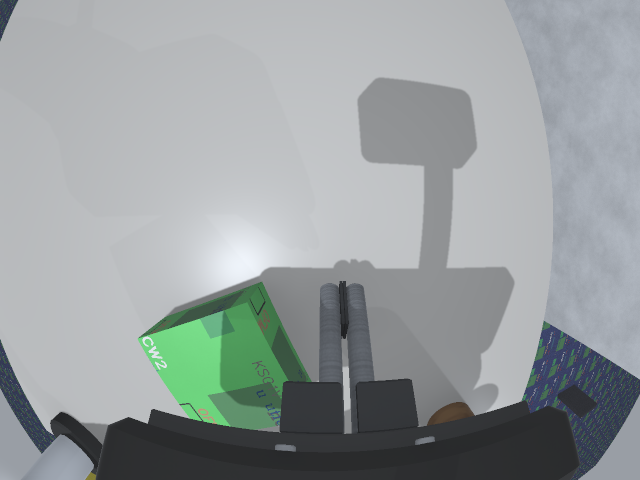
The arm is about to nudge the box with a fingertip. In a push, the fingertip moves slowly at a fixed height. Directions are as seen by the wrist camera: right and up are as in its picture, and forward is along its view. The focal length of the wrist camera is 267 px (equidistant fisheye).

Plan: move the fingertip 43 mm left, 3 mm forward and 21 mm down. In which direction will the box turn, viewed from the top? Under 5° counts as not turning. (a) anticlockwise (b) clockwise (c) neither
a

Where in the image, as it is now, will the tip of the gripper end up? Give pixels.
(245, 331)

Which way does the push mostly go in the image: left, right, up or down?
left

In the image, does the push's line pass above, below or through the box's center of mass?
Above it
